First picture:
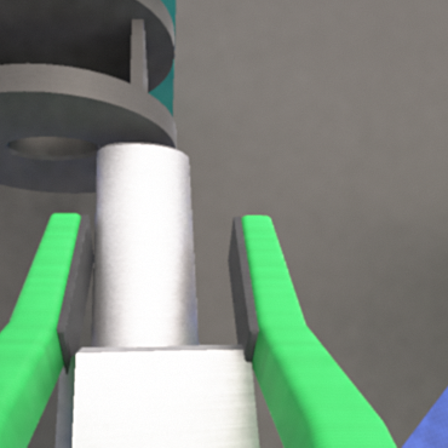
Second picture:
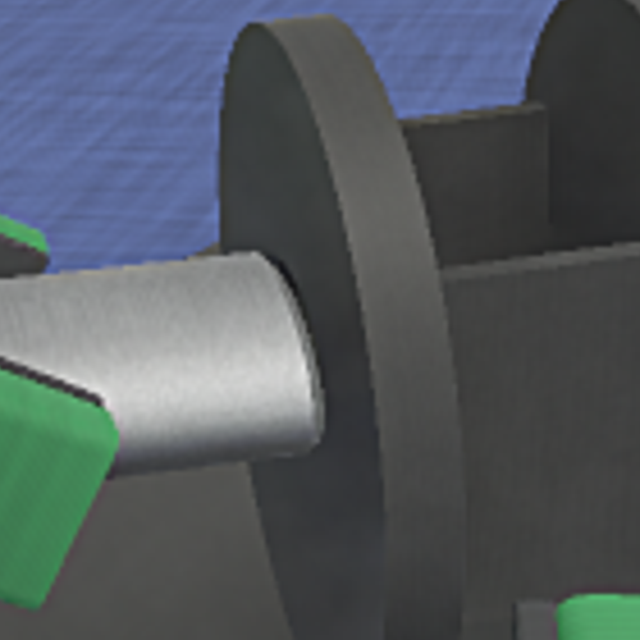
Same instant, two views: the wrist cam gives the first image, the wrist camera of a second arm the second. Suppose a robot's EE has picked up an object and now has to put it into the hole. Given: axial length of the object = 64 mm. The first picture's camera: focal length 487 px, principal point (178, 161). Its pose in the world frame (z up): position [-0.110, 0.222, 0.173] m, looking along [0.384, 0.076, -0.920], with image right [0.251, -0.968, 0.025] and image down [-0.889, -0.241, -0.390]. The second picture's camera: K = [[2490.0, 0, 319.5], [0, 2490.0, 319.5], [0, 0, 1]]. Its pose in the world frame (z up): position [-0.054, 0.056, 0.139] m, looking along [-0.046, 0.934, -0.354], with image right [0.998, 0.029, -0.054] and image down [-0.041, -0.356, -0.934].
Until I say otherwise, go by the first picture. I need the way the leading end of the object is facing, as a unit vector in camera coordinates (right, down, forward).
[-0.04, -0.91, 0.42]
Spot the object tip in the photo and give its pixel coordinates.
(143, 152)
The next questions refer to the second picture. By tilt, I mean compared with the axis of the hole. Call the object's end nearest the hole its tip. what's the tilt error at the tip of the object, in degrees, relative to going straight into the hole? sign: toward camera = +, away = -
-2°
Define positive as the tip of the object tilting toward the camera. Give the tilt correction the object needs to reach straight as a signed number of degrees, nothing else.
2
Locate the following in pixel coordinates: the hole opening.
(290, 340)
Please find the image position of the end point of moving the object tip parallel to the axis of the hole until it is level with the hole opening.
(352, 340)
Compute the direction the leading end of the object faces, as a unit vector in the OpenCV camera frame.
[0.96, -0.11, 0.24]
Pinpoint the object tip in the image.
(291, 349)
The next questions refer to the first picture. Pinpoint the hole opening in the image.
(53, 149)
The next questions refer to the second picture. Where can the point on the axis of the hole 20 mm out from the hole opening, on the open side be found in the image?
(68, 371)
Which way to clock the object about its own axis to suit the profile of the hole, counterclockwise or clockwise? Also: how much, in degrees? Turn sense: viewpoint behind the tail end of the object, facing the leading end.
Counterclockwise, 16°
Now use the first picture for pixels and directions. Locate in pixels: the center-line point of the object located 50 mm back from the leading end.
(146, 383)
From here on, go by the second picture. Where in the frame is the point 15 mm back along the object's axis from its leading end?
(105, 371)
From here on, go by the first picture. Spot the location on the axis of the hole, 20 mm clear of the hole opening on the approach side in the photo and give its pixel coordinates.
(46, 224)
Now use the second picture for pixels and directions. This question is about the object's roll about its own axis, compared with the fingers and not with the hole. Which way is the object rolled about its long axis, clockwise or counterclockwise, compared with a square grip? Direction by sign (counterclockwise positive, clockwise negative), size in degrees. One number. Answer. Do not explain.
-16
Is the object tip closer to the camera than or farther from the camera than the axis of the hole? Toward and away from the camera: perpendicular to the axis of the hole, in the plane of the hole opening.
Closer
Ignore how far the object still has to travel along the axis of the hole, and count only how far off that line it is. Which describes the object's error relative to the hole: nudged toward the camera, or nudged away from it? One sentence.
It's nudged toward the camera.
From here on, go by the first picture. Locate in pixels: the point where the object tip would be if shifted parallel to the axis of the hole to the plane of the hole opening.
(144, 133)
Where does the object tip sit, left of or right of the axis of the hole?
Right
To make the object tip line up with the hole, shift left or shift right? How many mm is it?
Left, 22.1 mm
